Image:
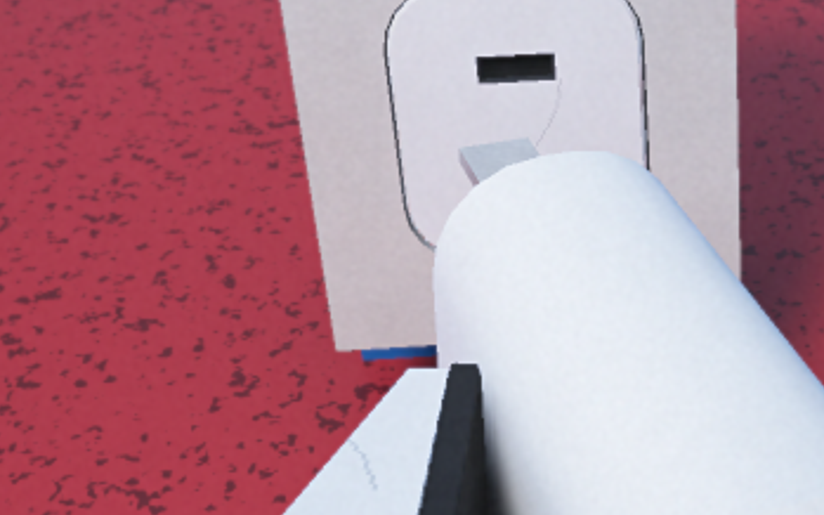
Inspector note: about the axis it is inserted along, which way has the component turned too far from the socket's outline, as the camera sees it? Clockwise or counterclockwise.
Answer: clockwise
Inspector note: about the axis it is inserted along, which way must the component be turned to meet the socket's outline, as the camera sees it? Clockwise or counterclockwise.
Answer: counterclockwise
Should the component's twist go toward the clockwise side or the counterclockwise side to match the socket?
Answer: counterclockwise
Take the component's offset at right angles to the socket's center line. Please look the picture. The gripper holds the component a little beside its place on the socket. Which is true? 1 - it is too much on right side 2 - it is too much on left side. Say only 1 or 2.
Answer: 2
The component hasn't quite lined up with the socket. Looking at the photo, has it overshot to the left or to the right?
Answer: It has overshot to the left.
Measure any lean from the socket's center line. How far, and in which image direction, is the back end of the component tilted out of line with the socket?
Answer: 17° to the right
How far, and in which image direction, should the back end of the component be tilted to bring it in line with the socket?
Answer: 17° to the left
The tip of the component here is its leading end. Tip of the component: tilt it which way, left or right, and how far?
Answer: 17° to the right
